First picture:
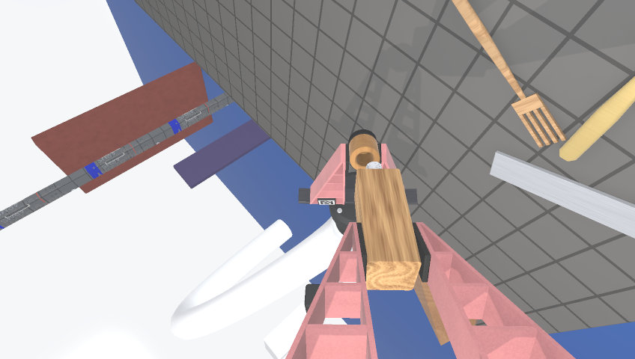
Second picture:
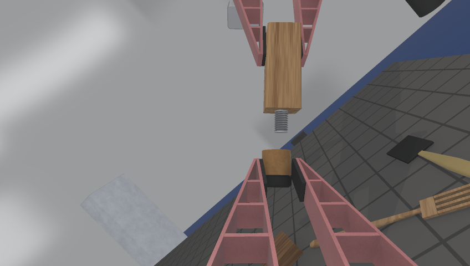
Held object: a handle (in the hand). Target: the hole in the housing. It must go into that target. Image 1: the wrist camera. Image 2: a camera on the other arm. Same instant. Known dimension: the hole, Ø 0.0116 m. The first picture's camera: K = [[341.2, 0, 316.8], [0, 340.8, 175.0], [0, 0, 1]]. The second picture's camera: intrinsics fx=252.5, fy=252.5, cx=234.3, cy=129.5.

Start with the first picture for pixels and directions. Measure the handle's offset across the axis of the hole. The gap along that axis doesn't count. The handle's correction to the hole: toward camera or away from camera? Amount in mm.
Away from camera, 2.7 mm.

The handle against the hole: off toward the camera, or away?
toward the camera

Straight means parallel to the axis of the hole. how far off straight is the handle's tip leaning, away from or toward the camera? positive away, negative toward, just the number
-5°

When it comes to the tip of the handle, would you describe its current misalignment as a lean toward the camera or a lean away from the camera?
Toward

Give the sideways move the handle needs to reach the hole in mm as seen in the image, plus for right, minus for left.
-4.8 mm

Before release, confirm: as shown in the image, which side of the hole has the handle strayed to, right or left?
Right
